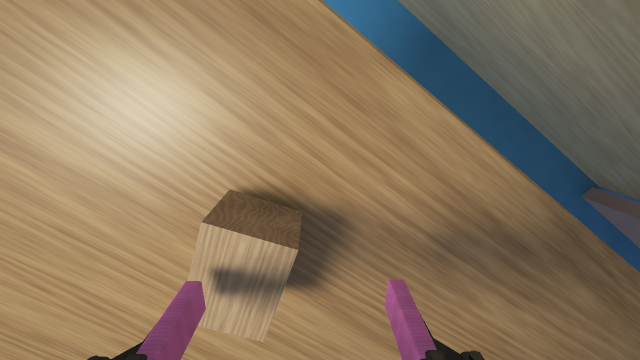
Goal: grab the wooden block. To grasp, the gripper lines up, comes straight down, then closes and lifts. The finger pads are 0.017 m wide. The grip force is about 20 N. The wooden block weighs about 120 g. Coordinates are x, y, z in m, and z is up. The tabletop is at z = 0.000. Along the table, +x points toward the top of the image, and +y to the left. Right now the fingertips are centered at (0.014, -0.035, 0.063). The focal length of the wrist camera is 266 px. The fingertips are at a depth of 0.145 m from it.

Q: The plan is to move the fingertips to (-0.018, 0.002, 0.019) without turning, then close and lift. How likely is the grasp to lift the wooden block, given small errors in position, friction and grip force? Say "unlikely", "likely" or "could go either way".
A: likely

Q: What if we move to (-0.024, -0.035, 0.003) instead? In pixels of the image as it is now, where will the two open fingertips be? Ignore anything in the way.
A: (240, 280) and (363, 279)

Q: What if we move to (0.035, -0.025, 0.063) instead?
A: (177, 263) and (368, 261)

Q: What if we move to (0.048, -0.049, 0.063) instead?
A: (221, 241) and (416, 240)

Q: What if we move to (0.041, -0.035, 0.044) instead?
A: (210, 234) and (381, 233)
